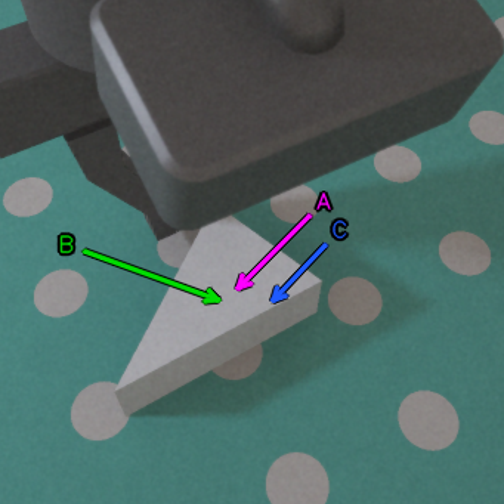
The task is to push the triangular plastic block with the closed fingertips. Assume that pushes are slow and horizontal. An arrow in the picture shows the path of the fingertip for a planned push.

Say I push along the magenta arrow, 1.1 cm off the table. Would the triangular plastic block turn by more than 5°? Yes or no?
No
